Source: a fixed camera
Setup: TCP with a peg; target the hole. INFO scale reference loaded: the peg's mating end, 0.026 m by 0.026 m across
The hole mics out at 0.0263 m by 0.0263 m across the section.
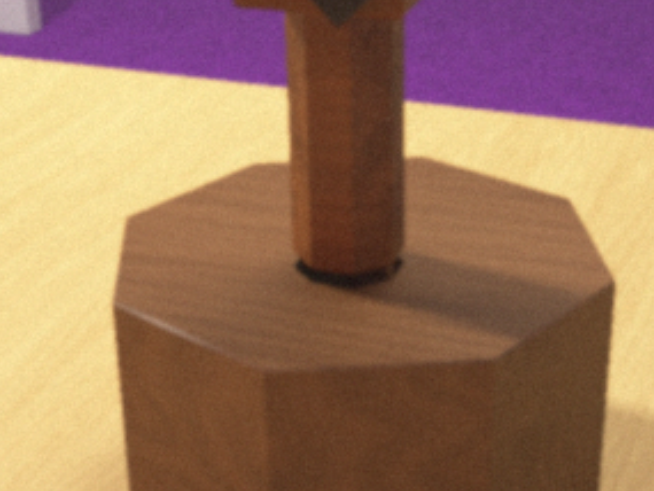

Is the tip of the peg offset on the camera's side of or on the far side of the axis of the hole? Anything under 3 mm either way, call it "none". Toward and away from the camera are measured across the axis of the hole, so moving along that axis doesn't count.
none
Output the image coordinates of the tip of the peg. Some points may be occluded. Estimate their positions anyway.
(349, 252)
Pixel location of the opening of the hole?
(349, 263)
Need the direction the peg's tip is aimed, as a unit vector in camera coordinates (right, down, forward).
[0.04, 0.90, 0.44]
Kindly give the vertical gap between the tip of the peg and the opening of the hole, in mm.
3 mm
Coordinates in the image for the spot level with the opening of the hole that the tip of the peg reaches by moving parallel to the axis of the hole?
(349, 263)
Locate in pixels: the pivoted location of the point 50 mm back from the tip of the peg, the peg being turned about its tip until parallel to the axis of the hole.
(347, 61)
